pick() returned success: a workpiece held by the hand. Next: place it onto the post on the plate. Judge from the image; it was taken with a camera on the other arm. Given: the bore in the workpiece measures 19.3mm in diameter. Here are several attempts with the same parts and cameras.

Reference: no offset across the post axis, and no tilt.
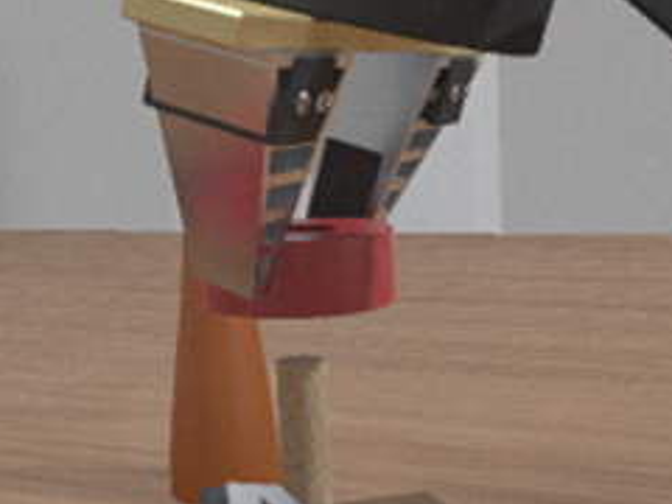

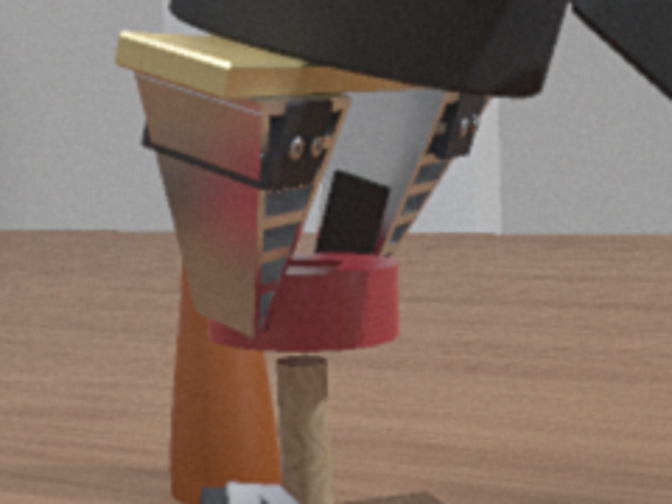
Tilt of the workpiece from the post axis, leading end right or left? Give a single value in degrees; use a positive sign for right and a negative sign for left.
-1.1
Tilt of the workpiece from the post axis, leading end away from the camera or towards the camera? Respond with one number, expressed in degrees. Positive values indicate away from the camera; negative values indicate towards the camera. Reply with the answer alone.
-2.0
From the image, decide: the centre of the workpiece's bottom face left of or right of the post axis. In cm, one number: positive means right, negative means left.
0.06
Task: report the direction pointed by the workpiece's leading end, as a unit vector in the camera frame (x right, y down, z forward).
[0.03, 1.00, 0.07]

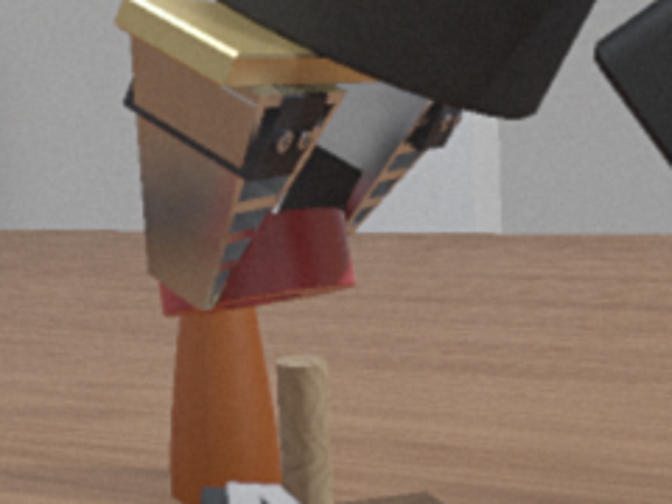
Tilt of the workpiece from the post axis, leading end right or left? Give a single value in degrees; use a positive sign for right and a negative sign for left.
7.1
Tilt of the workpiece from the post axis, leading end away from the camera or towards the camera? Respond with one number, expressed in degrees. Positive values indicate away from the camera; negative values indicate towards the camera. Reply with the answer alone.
-13.2
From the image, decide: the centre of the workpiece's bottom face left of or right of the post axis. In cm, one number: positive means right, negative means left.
-0.89
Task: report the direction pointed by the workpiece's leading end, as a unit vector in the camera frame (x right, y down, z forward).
[0.16, 0.98, -0.14]
